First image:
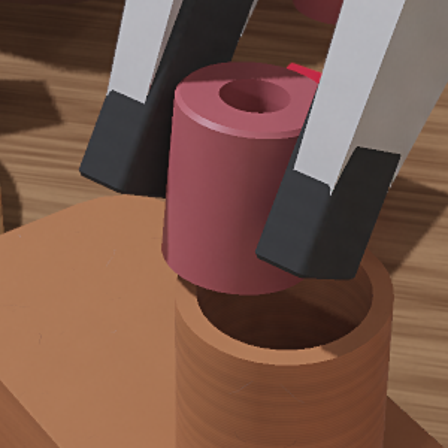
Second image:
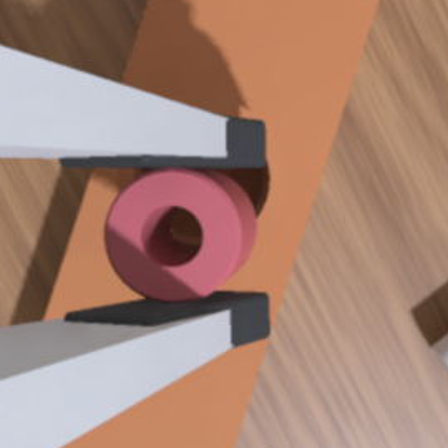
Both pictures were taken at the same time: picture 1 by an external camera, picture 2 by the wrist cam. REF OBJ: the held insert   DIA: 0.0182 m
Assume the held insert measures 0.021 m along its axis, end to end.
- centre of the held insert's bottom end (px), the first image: (237, 252)
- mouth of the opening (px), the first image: (284, 290)
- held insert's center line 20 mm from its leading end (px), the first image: (253, 104)
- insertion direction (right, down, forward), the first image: [-0.03, 0.82, 0.57]
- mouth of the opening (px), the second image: (203, 178)
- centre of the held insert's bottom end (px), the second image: (197, 227)
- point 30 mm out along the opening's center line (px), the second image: (201, 178)
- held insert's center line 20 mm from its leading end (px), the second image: (173, 235)
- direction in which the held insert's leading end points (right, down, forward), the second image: [-0.05, -0.06, 1.00]
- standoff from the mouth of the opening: 1 mm
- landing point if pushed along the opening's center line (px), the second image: (197, 226)
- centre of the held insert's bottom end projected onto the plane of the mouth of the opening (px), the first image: (237, 261)
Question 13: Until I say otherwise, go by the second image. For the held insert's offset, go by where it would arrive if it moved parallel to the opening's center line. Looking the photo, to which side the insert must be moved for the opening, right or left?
Right
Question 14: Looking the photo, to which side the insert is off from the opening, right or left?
Left
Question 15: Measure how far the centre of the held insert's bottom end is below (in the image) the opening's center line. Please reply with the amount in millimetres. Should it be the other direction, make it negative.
7
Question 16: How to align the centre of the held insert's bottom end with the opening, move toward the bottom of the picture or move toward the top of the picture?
up
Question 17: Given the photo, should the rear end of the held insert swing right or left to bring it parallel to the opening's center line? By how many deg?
right, 8°
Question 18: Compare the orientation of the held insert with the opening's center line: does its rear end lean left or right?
left
